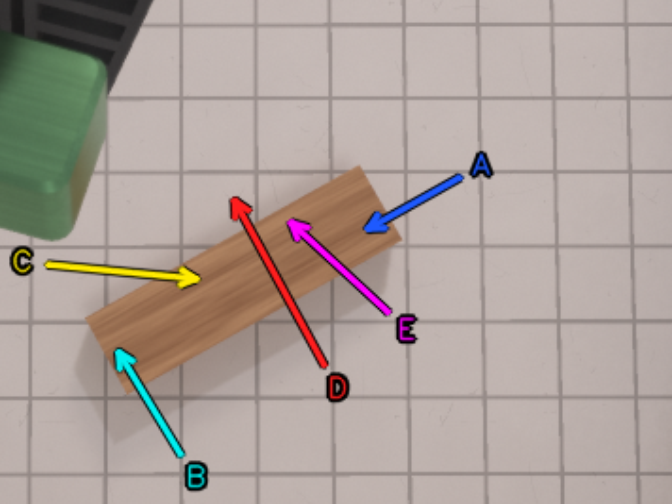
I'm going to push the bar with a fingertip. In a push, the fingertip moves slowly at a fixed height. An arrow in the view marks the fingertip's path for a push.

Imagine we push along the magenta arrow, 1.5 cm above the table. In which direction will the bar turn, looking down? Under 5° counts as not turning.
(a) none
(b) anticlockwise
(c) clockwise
b
